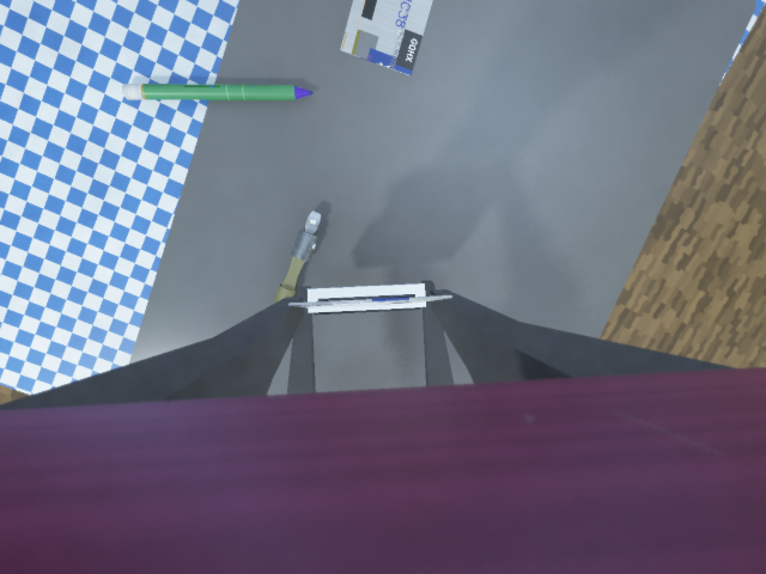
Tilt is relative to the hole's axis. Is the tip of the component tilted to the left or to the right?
The tip is tilted to the left.
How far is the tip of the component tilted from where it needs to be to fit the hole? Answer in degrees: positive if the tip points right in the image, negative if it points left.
-2°
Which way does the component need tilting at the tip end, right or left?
Right
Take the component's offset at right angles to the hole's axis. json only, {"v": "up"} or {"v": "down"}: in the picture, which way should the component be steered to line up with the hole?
{"v": "up"}
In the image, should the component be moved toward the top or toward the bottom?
Top
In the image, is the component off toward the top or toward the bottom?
Bottom
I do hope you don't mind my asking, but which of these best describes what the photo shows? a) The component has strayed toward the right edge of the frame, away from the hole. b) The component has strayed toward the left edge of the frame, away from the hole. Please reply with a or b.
b
